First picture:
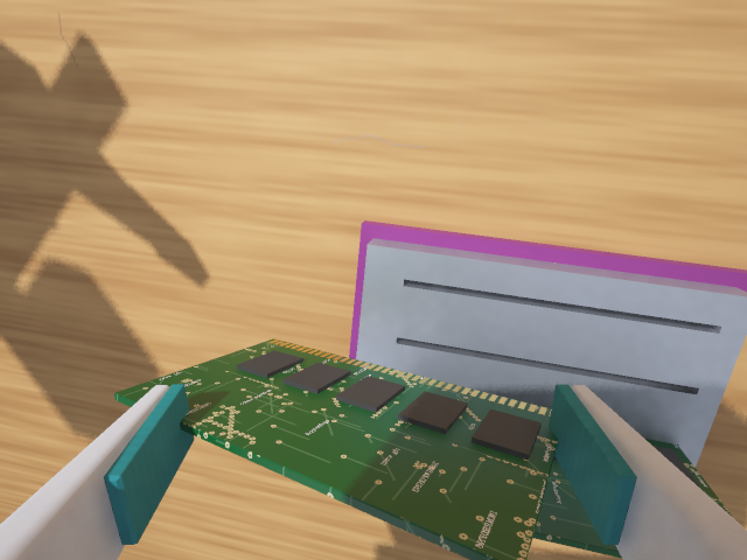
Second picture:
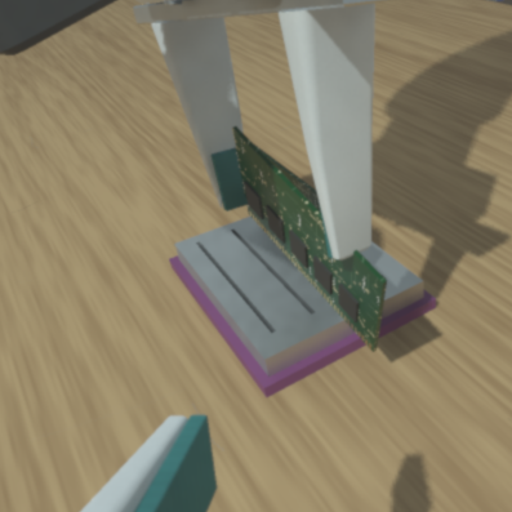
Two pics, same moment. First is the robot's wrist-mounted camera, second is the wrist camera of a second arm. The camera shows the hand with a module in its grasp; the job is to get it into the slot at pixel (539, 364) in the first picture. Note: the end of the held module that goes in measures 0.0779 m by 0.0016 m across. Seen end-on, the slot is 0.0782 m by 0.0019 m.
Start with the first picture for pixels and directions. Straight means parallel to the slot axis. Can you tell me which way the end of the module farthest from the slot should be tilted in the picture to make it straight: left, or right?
Right
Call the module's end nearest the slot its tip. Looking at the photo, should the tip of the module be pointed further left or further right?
It should be pointed further left.
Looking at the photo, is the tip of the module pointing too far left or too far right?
It's pointing too far right.
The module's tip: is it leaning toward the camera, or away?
away
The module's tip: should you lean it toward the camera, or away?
toward
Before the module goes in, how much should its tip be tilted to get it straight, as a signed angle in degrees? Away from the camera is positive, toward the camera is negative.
-11°
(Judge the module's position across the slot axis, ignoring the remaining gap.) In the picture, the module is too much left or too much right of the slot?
Too much left
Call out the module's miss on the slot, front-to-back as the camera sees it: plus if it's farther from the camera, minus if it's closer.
-7.7 mm
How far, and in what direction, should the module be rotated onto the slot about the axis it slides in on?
5 degrees clockwise
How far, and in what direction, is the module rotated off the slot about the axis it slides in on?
5 degrees counterclockwise
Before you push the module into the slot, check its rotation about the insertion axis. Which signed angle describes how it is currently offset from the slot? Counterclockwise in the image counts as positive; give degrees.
+5°
